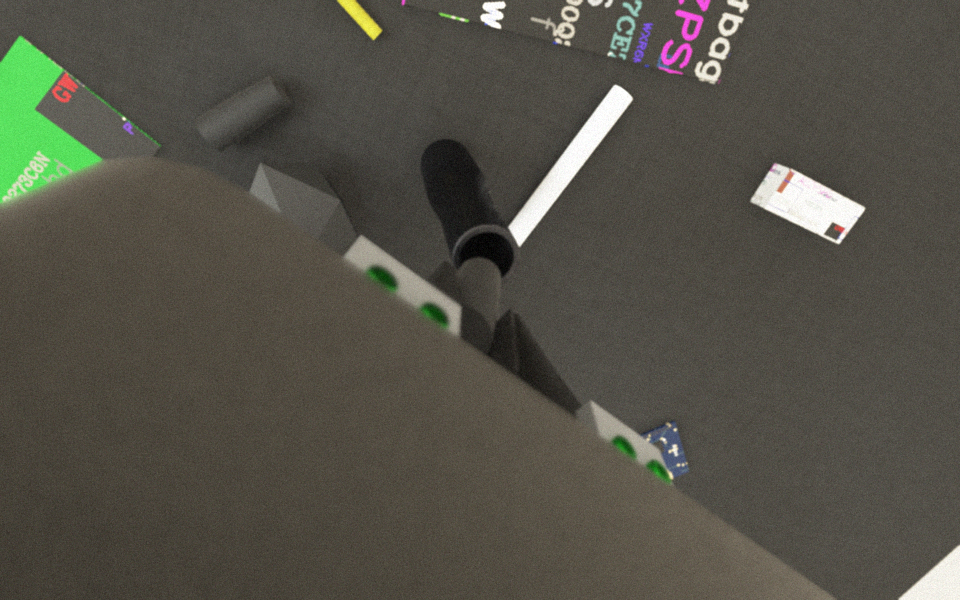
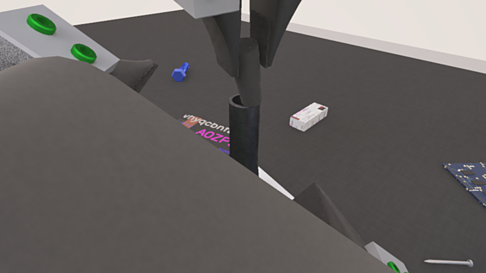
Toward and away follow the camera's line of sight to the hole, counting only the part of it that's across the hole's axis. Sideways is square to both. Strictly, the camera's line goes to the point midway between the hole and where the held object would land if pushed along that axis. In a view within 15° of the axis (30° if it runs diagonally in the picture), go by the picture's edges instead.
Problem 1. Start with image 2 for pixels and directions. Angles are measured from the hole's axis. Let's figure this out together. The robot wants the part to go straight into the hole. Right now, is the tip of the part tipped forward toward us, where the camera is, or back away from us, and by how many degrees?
Back away from us, 15 degrees.
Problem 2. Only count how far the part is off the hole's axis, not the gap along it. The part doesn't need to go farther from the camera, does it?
Yes, it does.
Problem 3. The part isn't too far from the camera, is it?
No, it isn't.
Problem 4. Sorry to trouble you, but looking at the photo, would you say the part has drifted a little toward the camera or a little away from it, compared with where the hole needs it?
toward
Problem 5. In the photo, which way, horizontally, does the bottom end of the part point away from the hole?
Right
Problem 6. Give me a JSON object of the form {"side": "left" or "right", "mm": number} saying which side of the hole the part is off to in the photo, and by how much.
{"side": "right", "mm": 3.9}
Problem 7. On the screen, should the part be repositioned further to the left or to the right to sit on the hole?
It should be repositioned further to the left.
